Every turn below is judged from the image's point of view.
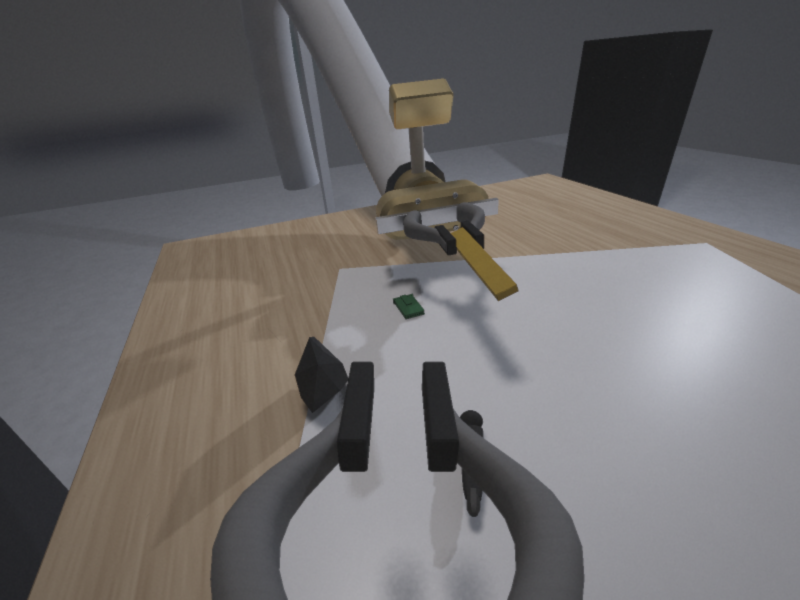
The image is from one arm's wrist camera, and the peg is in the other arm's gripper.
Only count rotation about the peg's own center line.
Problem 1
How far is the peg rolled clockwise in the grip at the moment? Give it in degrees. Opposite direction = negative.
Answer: -19
